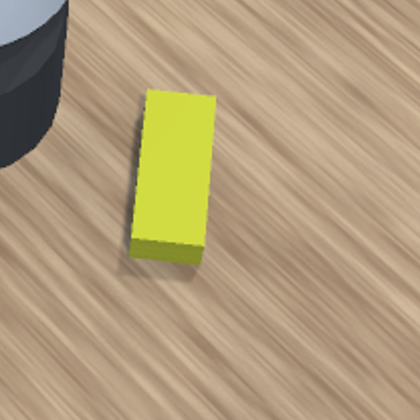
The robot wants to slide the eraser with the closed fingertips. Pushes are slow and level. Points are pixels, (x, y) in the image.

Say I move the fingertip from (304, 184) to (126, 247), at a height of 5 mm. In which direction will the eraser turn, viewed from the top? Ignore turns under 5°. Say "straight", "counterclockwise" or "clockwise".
clockwise
